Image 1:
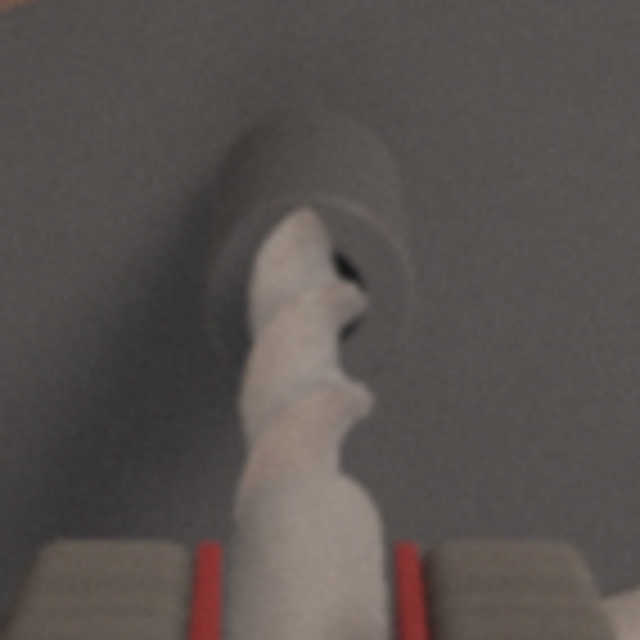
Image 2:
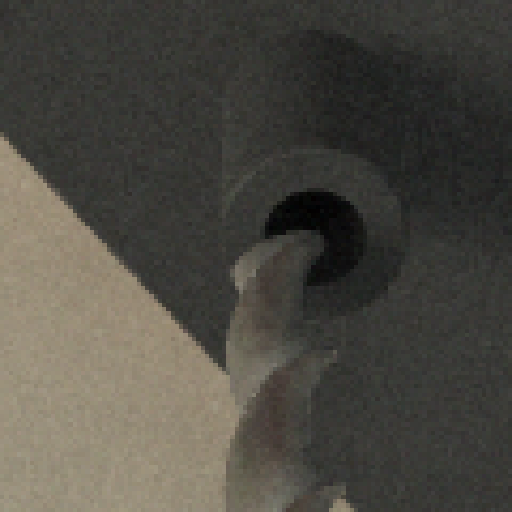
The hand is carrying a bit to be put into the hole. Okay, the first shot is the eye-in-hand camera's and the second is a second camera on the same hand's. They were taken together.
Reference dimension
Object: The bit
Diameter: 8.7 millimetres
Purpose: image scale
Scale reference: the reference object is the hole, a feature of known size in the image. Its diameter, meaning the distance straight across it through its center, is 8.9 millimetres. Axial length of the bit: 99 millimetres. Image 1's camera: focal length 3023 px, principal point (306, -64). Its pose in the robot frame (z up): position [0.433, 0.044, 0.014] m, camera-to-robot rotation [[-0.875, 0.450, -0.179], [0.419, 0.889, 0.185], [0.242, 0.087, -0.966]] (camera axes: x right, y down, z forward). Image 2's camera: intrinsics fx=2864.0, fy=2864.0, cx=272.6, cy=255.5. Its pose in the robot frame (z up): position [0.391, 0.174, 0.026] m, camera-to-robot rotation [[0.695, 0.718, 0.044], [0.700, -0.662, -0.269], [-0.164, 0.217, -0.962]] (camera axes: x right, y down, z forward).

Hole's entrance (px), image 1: (308, 298)
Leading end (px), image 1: (307, 262)
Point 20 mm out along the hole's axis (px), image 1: (308, 381)
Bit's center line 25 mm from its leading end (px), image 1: (307, 368)
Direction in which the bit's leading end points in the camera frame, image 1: [0.00, -0.18, 0.98]
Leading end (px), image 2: (279, 257)
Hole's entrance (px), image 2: (314, 237)
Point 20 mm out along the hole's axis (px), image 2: (317, 340)
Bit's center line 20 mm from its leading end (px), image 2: (281, 361)
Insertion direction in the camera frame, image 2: [0.00, -0.41, 0.91]
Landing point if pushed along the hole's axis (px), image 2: (279, 251)
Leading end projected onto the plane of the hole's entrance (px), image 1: (307, 257)
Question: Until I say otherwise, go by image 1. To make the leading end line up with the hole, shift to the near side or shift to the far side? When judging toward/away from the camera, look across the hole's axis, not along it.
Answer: Far side
